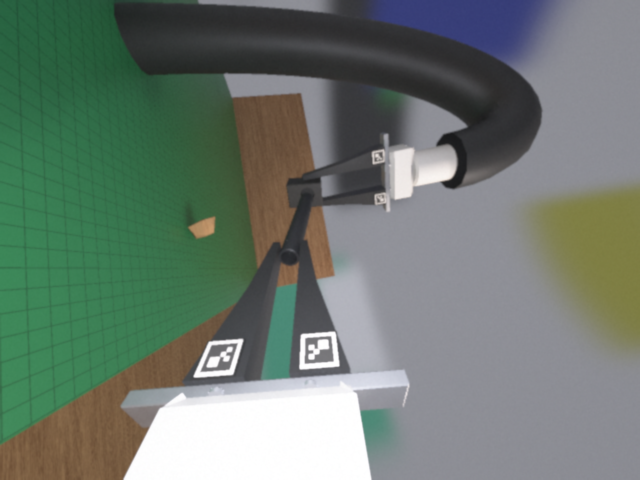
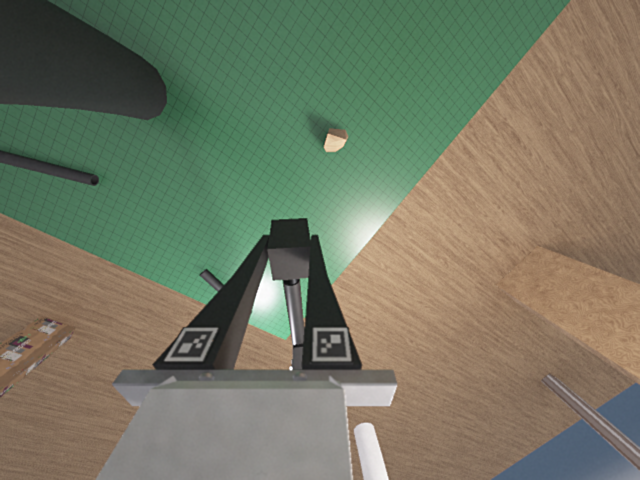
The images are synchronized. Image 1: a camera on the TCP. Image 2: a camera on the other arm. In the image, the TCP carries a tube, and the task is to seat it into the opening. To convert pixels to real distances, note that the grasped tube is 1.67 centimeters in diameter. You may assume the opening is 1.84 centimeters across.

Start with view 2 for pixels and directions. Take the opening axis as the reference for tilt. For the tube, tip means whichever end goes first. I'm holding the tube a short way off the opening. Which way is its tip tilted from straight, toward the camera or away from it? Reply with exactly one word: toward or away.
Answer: toward

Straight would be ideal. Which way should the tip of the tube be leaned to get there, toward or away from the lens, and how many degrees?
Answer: Away from the lens, 4°

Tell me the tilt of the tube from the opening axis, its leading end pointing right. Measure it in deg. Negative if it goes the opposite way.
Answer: -1

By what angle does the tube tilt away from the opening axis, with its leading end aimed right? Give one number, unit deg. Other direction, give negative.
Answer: -1

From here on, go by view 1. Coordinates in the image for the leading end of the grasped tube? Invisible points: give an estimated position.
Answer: (307, 198)

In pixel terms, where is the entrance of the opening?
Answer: (307, 194)

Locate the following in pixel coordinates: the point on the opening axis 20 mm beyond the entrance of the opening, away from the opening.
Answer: (306, 199)

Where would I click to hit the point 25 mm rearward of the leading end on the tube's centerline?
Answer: (304, 207)

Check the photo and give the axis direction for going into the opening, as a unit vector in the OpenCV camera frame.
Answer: [-0.01, -0.52, 0.85]

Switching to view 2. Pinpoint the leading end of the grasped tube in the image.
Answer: (291, 279)

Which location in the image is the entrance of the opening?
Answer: (289, 265)

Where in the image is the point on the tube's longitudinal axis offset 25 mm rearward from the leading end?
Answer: (293, 295)

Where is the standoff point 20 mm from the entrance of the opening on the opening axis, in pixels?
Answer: (291, 281)

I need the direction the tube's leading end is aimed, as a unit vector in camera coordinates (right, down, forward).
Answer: [0.00, -0.79, -0.62]

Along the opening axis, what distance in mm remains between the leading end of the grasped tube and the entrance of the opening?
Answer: 16.8 mm

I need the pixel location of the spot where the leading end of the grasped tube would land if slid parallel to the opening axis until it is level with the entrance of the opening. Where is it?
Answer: (289, 265)

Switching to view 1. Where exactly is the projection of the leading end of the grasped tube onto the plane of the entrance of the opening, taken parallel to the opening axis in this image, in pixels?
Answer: (307, 194)
